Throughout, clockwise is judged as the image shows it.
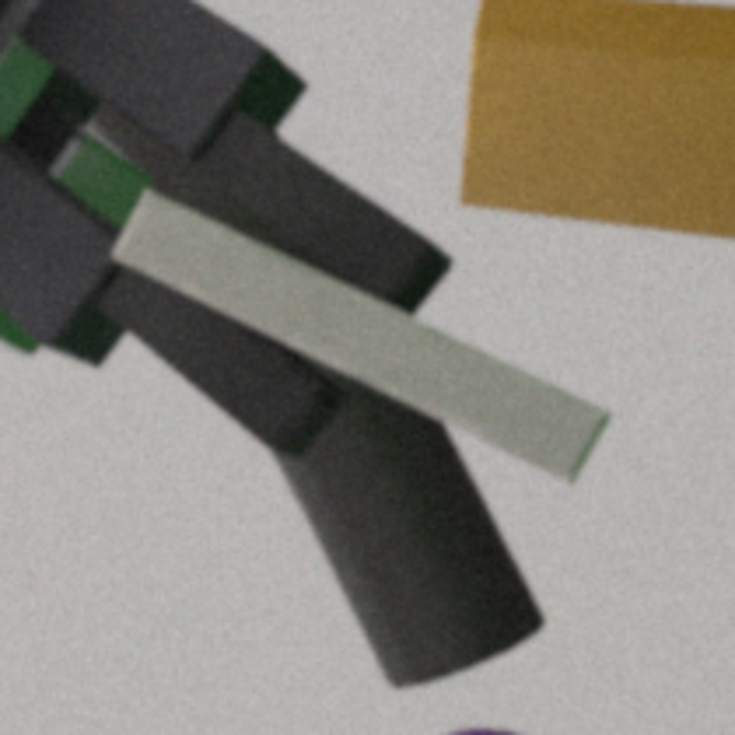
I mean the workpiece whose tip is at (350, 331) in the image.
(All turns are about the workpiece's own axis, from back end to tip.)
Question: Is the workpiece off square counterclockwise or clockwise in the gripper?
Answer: counterclockwise

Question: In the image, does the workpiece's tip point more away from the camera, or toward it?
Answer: toward

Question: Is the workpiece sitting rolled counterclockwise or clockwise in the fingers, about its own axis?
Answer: counterclockwise
